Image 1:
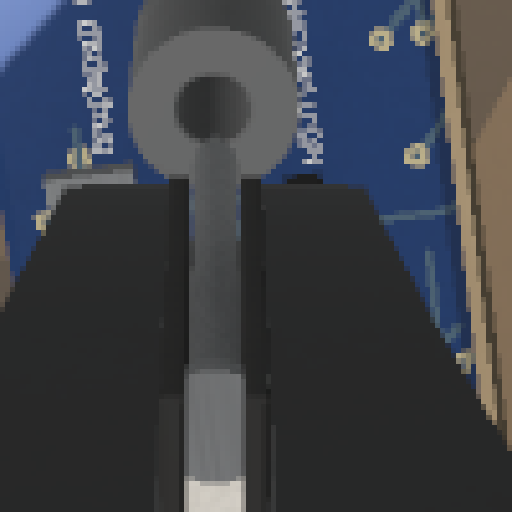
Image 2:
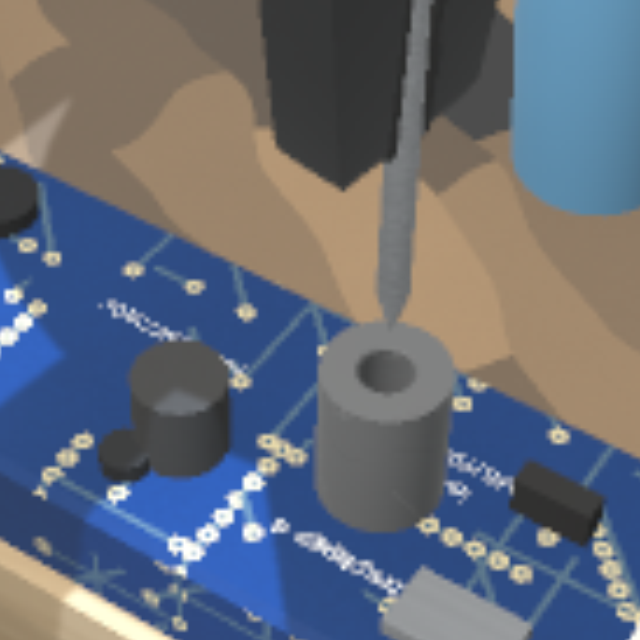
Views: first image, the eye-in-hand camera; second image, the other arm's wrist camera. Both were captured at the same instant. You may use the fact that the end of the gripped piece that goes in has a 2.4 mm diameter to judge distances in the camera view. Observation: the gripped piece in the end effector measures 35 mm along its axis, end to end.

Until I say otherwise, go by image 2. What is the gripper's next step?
It's lined up and straight, so push it straight in.
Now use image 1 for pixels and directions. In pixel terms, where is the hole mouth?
(213, 110)
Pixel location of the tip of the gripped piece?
(215, 138)
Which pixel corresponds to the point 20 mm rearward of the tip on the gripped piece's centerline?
(215, 284)
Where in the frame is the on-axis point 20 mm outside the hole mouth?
(213, 247)
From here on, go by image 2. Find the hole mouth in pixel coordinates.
(386, 370)
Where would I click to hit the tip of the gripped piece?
(390, 328)
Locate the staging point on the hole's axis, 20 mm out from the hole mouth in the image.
(399, 169)
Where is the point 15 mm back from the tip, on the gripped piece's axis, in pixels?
(400, 174)
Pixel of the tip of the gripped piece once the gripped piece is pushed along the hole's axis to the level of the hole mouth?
(388, 370)
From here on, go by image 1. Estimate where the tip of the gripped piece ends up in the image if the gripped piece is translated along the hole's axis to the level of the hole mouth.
(215, 111)
